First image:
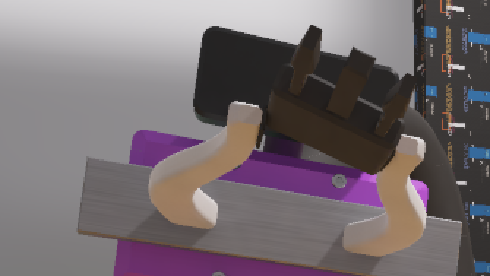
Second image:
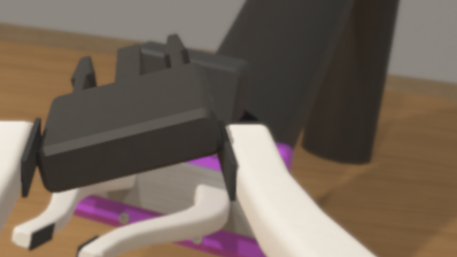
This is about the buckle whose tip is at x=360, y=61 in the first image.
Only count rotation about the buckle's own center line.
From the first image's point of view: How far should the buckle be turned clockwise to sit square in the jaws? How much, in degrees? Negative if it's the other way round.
-16
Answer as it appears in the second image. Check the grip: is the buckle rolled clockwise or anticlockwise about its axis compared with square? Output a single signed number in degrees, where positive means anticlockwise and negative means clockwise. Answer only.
16
